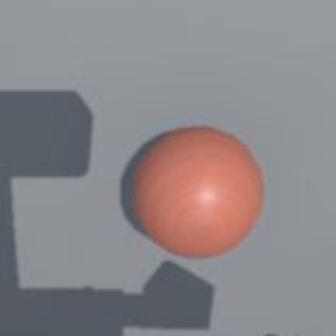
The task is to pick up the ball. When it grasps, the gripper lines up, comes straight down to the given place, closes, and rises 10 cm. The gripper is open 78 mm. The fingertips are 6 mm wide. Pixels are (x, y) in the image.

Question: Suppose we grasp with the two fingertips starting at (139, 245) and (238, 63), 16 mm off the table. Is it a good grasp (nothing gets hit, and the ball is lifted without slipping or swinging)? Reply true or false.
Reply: true
